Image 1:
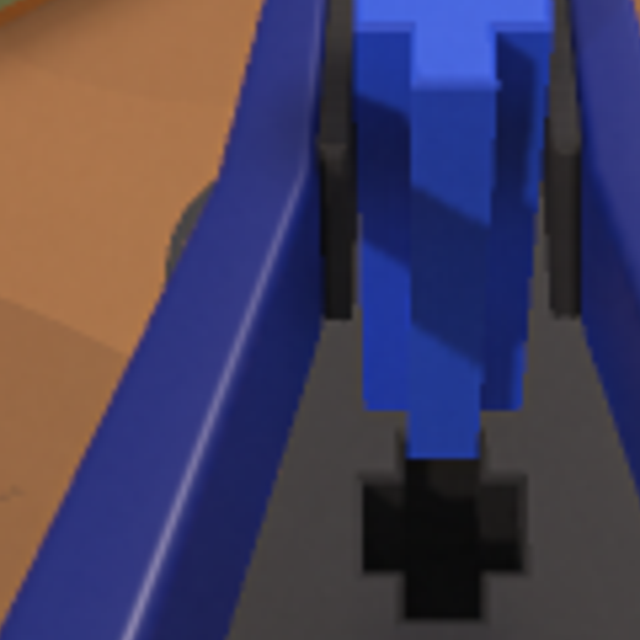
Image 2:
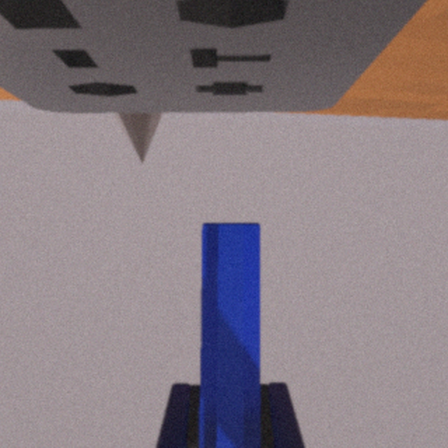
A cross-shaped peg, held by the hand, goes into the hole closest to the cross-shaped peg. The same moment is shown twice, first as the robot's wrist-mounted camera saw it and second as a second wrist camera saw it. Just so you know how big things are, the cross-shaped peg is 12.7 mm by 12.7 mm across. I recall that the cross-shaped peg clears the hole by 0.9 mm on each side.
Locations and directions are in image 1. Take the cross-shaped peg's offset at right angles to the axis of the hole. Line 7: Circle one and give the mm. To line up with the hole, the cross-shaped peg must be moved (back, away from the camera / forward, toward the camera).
Forward, toward the camera, 0.9 mm
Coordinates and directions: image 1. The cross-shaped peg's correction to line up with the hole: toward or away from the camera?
Toward
